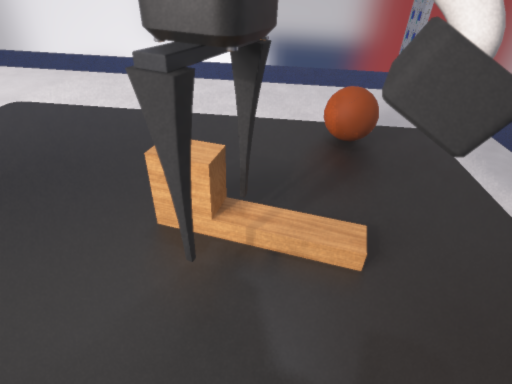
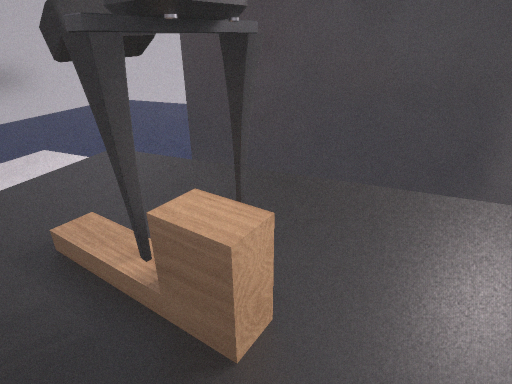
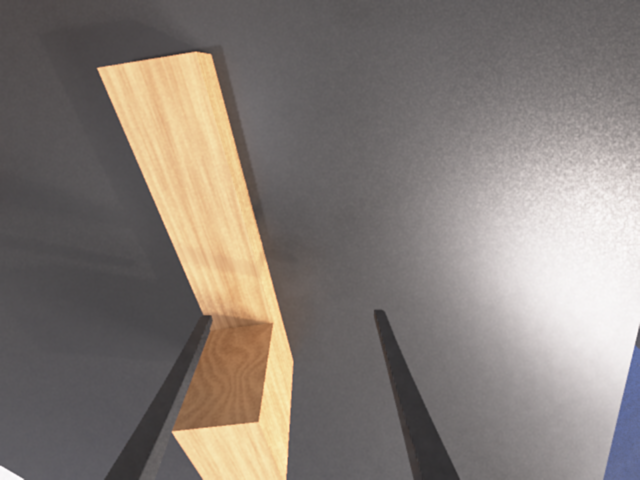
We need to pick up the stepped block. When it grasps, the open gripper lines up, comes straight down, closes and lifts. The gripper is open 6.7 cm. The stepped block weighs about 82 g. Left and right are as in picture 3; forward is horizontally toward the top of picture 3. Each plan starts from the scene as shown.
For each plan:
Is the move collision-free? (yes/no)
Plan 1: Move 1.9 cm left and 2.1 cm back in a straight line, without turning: yes
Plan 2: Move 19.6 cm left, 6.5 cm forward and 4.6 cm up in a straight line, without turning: yes
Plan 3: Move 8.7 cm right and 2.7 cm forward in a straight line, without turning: yes
